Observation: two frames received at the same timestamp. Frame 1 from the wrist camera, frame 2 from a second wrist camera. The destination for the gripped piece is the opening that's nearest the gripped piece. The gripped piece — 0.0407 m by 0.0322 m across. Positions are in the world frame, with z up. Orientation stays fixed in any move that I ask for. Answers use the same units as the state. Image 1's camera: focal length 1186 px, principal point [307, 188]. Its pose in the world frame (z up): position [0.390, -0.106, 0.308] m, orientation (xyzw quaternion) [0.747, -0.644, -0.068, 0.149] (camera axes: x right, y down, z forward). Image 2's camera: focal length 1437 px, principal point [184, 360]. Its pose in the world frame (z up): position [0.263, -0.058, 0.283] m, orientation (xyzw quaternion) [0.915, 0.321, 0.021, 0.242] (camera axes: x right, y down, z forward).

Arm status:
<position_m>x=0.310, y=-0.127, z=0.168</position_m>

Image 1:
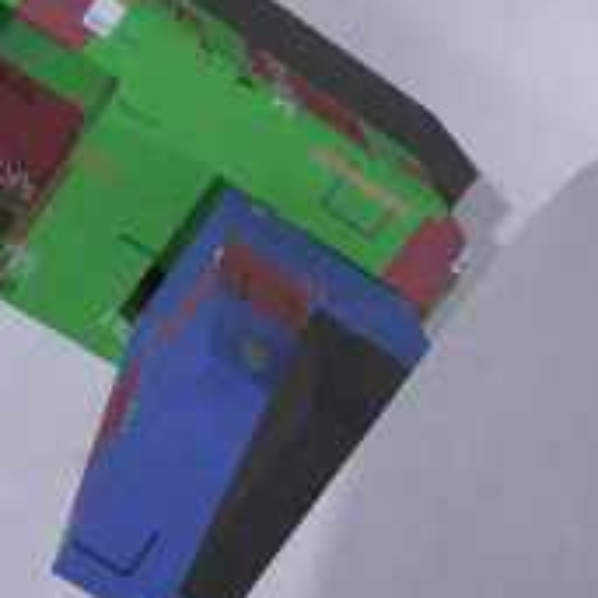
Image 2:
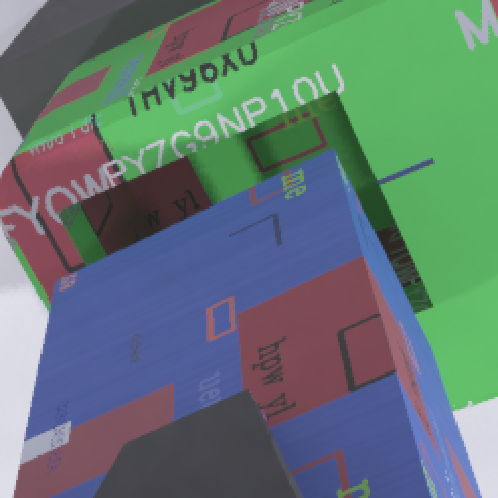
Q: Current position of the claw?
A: x=0.310, y=-0.127, z=0.168

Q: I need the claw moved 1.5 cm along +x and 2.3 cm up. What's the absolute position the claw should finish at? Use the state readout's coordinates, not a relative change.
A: x=0.325, y=-0.127, z=0.191

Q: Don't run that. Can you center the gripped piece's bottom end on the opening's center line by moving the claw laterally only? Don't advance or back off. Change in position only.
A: x=-0.003, y=0.002, z=0.000
